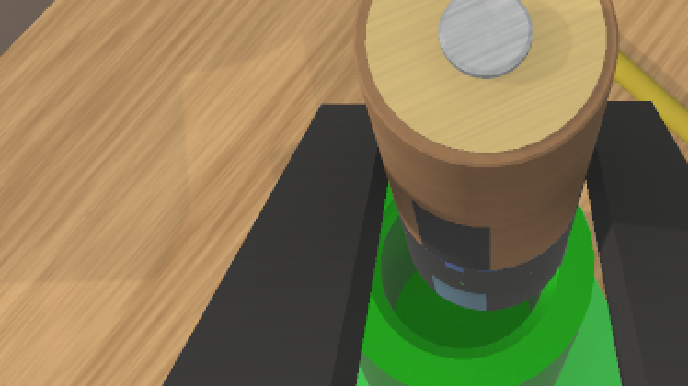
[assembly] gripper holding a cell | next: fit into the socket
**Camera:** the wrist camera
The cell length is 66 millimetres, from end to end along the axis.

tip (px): (487, 229)
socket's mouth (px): (463, 261)
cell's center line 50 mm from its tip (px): (486, 99)
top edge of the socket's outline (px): (463, 181)
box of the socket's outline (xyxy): [379, 181, 546, 346]
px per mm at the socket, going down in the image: 8.1
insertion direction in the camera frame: [-0.02, 0.41, 0.91]
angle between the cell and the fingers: 38°
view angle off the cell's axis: 12°
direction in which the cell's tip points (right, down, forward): [0.00, 0.36, 0.93]
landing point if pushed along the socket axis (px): (485, 255)
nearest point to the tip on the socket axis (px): (463, 235)
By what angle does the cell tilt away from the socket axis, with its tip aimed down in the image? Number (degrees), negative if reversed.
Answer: -3
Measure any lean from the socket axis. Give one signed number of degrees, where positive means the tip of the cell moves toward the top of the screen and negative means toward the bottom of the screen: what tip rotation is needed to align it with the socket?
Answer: -3
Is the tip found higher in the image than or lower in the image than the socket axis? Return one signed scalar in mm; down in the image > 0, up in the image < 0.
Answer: -0.8
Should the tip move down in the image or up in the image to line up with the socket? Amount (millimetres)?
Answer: down, 0.8 mm
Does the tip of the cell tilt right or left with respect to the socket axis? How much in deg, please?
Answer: right, 1°
